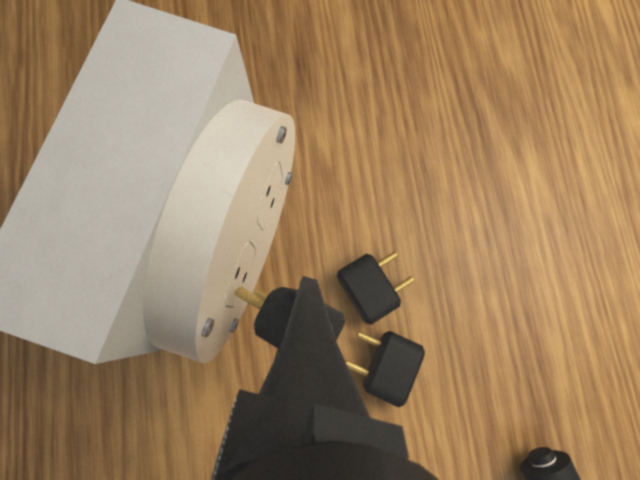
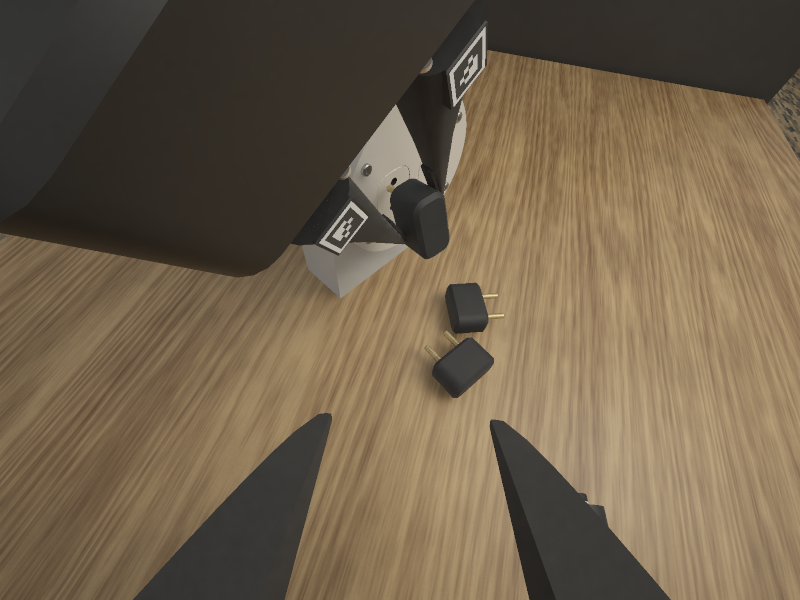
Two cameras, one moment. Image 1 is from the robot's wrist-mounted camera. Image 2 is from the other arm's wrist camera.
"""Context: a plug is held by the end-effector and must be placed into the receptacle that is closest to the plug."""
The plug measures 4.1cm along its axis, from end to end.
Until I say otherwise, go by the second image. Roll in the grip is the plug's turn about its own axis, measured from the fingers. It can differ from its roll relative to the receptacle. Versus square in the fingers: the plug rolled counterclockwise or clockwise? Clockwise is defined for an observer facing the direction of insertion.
Clockwise
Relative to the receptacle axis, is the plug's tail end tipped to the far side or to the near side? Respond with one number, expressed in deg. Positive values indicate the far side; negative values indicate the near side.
-17
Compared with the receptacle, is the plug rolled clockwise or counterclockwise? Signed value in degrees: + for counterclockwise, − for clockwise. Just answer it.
7
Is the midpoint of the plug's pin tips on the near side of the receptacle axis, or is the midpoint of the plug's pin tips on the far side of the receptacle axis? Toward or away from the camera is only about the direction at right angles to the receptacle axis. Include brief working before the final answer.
The second image: tip at [392, 201], receptacle at [393, 194]
The first image: tip at [246, 291], receptacle at [241, 275]
Let g be the gap along the axis, d the offset away from the second image's camera, and s the offset downward in the second image
s ≈ 3.7 mm
In the second image it looks 1.7 mm out along the axis: 0.85 g + 0.53 d - 0.01 s = 1.7
In the first image it looks 5.8 mm across the axis (down is positive): -0.62 d + 0.78 s = 5.8
Solving: g = 5.0 mm, d = -4.7 mm
So: Near side
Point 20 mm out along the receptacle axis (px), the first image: [284, 290]
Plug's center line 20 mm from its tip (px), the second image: [411, 214]
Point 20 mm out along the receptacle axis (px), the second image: [416, 210]
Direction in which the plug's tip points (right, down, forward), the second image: [-0.58, -0.54, 0.61]
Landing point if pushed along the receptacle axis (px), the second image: [386, 197]
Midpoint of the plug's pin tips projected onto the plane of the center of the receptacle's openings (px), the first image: [236, 288]
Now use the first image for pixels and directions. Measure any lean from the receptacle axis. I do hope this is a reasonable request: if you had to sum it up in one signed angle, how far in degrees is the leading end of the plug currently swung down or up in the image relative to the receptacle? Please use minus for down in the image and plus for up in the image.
+10°
